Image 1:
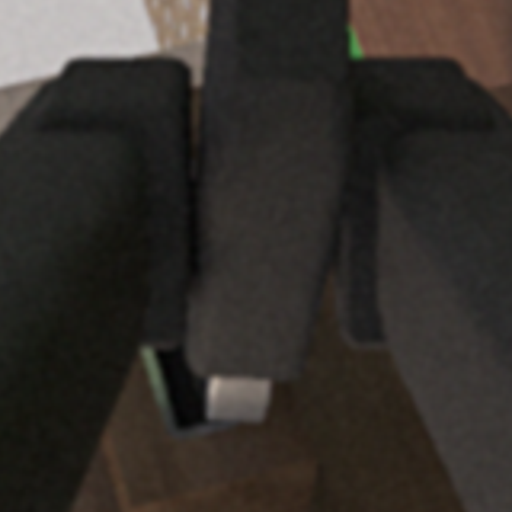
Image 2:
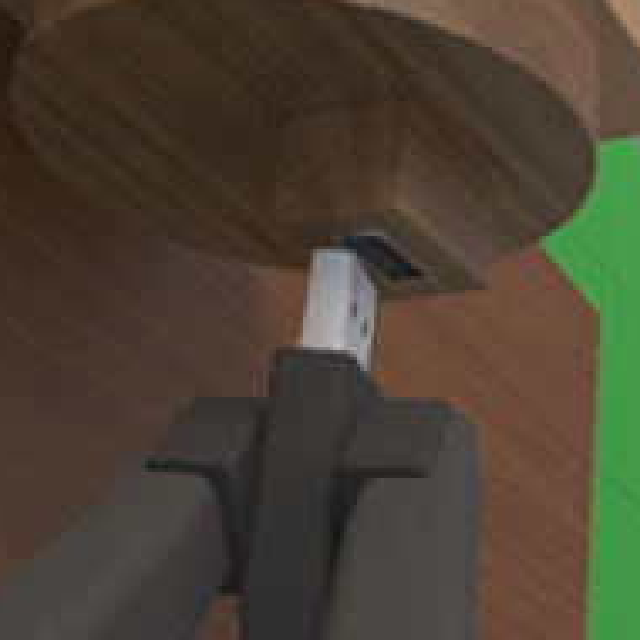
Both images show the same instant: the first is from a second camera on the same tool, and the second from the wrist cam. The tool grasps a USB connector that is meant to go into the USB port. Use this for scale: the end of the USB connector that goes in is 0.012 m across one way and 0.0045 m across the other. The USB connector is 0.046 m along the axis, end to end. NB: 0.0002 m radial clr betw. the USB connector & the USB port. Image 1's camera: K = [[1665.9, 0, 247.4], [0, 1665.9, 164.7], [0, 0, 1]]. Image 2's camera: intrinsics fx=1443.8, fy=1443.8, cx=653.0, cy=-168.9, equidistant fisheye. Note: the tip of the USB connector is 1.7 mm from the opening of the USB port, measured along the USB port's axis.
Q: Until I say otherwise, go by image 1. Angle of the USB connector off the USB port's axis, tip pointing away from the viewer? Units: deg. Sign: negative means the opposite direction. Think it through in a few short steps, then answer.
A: Tip at (236, 352)
30 mm back along its center line: (267, 146)
If it were straight, that would be at (245, 152)
The difference has a component of 6.7 px away from the viewer
At about 12.81 px/mm, that's 6.7 / 12.81 = 0.5 mm
Its rear end leans asin(0.5 / 30) = 1° that way, so its tip points toward the viewer
Final answer: -1

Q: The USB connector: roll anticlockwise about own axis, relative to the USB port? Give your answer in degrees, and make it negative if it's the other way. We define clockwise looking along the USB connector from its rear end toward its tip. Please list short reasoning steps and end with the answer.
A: Across its tip, its midline runs from (208, 351) to (263, 353)
Matched to the USB port, that would run from (209, 359) to (262, 346)
So it's rolled about 17° clockwise
Final answer: -17

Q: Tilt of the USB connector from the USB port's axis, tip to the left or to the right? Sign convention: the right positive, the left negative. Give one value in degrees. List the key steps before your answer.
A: Tip at (236, 352)
30 mm back along its center line: (267, 146)
If it were straight, that would be at (245, 152)
The difference has a component of 21.5 px to the right
At about 15.21 px/mm, that's 21.5 / 15.21 = 1.4 mm
Its rear end leans asin(1.4 / 30) = 3° that way, so its tip points to the left
Final answer: -3

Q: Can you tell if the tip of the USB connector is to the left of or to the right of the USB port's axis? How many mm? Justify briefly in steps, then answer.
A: Tip at (236, 352), USB port at (185, 356)
Gap along the axis ≈ 1.7 mm
Pushed straight in, it lands at (235, 361)
Its miss has a component of 50.3 px to the right
Scale that way ≈ 12.24 px/mm
Offset = 50.3 / 12.24 = 4.1 mm
Final answer: 4.1 mm right
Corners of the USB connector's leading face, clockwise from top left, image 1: (209, 286), (263, 288), (264, 422), (207, 420)
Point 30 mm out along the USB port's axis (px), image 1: (183, 160)
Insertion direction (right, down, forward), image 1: [-0.03, 0.53, 0.85]
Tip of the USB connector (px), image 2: (346, 270)
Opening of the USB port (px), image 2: (384, 258)
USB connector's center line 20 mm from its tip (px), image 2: (322, 443)
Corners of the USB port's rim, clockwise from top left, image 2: (337, 238), (376, 233), (430, 277), (392, 282)
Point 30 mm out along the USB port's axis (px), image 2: (364, 521)
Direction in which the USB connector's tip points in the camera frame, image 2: [0.04, -0.77, 0.64]
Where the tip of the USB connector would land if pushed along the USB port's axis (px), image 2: (347, 256)

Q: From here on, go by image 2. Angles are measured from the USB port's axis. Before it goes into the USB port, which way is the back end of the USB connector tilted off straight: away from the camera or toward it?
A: The back end is tilted 2° away from the camera.
